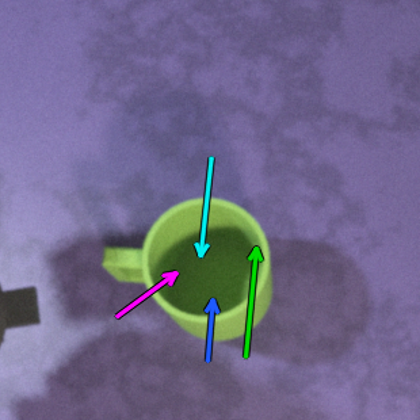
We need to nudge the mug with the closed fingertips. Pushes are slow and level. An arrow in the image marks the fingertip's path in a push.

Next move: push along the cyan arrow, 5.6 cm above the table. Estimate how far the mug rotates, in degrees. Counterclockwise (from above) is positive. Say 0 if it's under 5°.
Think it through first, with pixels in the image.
The push goes from [211, 158] to [200, 255].
In the image, it goes mostly down.
The center of mass is at [204, 275]. Projected to the push's height, it's at [200, 268].
The push's line passes through the center of mass.
Pushing down, through the center of mass, slides it with almost no turn.
Answer: 0
